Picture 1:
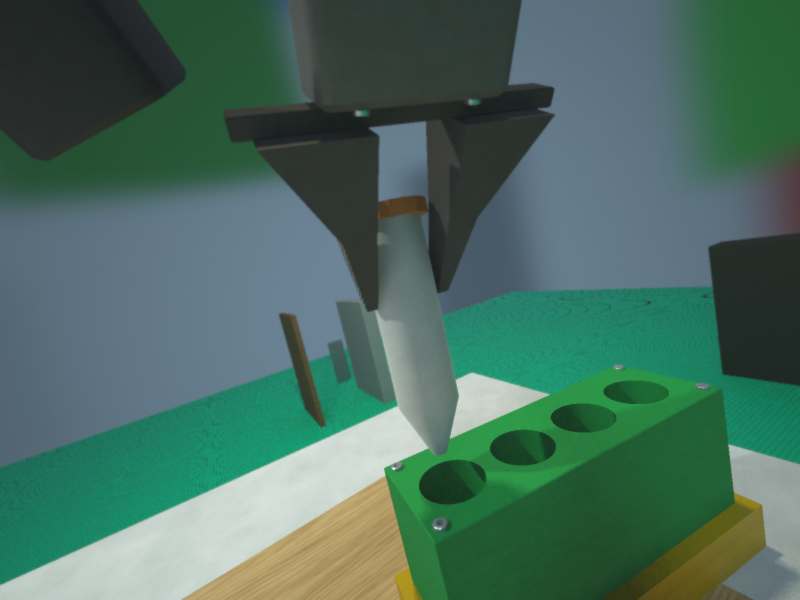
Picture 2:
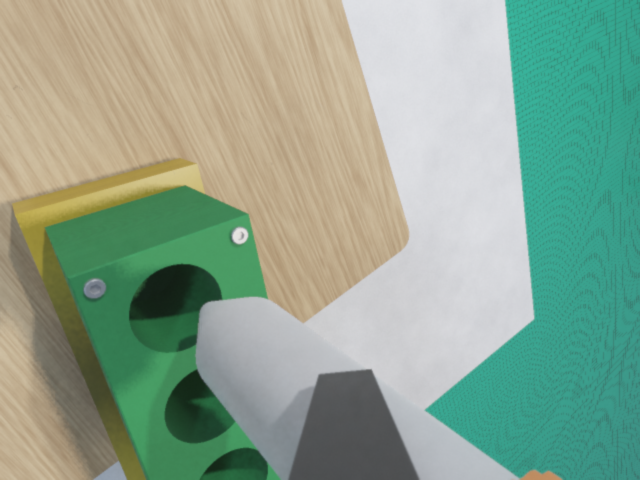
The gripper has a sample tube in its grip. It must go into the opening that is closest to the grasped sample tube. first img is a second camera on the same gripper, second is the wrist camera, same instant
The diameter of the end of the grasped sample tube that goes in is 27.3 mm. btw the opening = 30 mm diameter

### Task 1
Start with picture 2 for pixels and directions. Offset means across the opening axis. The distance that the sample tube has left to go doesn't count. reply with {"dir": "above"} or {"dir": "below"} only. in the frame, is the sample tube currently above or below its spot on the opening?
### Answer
{"dir": "above"}

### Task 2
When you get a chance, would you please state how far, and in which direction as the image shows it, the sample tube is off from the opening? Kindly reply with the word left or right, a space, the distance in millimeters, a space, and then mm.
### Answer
right 6.7 mm

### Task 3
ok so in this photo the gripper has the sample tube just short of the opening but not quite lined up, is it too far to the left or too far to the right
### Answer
too far to the right
